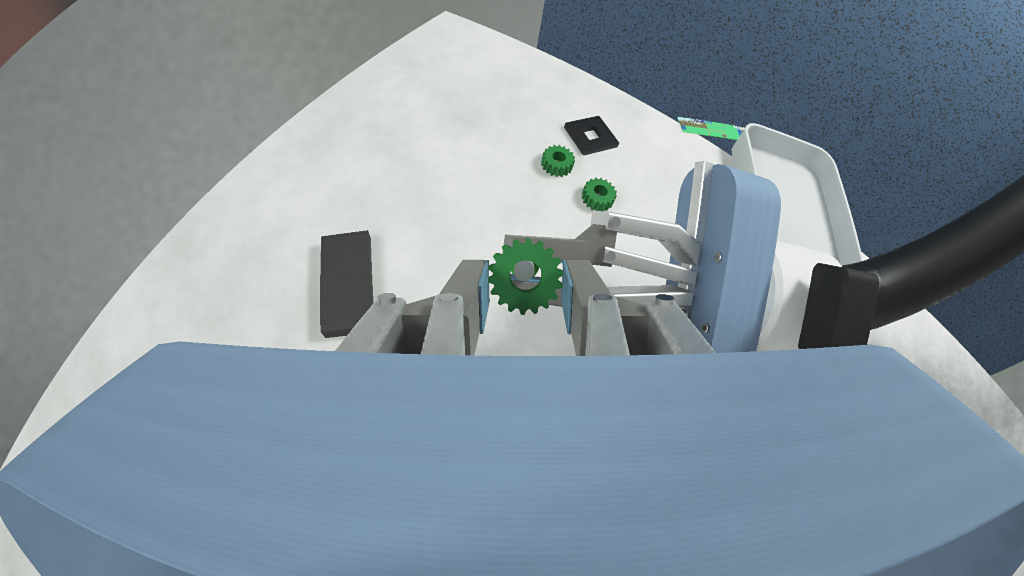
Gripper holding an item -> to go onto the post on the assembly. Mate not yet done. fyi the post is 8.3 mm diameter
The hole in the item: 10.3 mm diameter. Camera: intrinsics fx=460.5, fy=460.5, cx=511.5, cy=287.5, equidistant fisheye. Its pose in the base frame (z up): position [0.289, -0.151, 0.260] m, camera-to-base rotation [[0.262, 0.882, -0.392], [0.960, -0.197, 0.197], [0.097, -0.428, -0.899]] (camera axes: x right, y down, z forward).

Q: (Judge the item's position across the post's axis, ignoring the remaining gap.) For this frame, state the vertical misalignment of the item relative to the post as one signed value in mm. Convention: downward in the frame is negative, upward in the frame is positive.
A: +0.9 mm
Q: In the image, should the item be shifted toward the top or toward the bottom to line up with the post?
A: Toward the bottom
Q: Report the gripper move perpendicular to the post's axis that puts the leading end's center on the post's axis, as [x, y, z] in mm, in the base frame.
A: [0.6, -0.7, -0.5]
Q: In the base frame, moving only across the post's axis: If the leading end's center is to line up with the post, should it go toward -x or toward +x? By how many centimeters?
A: +x, 0.06 cm
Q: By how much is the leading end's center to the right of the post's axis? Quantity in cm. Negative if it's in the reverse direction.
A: +0.05
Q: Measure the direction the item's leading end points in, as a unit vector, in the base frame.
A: [-0.48, 0.25, -0.84]
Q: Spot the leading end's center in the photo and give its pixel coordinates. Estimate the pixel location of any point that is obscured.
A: (525, 274)
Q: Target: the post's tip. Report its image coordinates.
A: (524, 270)
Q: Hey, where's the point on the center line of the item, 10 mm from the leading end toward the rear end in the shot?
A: (525, 277)
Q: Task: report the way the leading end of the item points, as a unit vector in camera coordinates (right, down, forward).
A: [0.03, -0.11, 0.99]
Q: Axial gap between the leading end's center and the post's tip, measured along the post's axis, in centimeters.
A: Hard to tell when looking along the axis: roughly 1.30 to 3.30 cm. A side view would settle it.
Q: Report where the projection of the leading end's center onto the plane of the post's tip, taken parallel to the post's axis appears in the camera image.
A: (525, 268)
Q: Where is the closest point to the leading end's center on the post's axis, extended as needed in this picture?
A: (524, 276)
